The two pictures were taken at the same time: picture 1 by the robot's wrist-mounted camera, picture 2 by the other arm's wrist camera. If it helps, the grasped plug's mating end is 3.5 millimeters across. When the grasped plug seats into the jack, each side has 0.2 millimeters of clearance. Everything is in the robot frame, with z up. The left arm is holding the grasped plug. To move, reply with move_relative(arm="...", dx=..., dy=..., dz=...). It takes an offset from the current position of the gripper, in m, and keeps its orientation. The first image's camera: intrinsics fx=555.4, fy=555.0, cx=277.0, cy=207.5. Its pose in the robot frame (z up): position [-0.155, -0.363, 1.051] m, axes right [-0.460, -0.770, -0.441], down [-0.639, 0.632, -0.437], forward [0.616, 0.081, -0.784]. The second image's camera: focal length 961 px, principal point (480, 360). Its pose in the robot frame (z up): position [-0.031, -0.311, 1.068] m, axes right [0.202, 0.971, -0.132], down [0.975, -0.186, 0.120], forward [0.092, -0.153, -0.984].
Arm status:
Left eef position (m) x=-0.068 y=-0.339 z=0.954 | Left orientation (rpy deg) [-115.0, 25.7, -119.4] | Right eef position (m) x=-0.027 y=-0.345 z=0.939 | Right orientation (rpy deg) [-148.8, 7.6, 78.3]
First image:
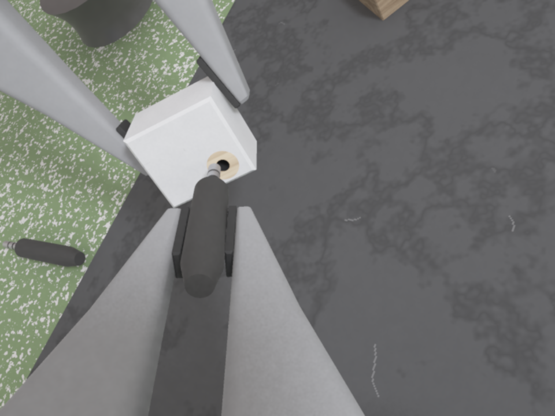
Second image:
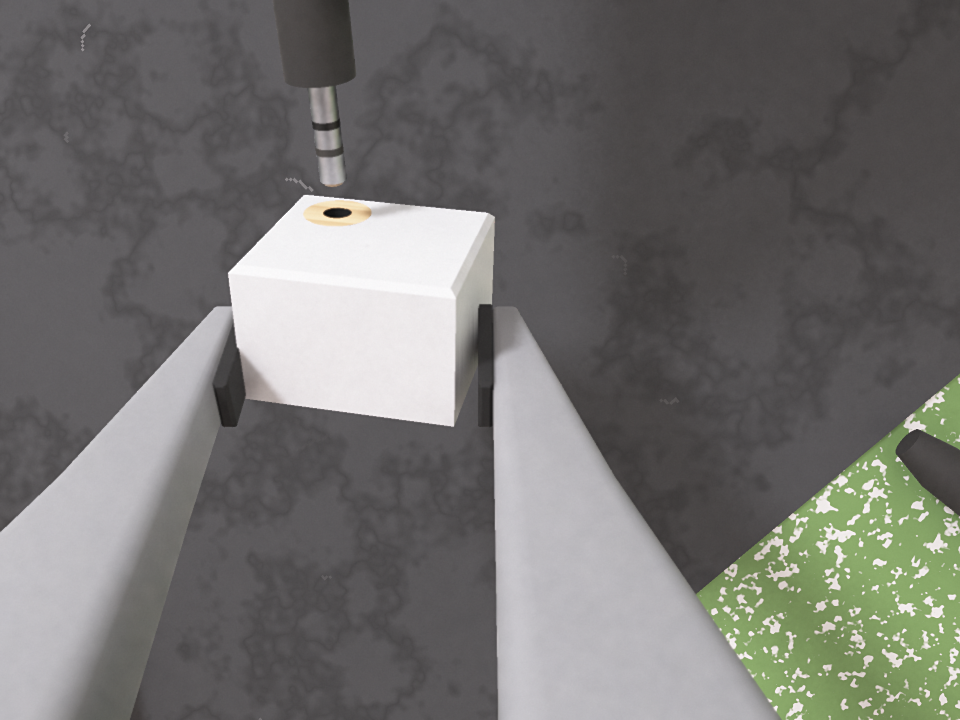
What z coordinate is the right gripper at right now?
0.939
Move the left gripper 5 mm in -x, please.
move_relative(arm="left", dx=-0.005, dy=0.000, dz=0.000)
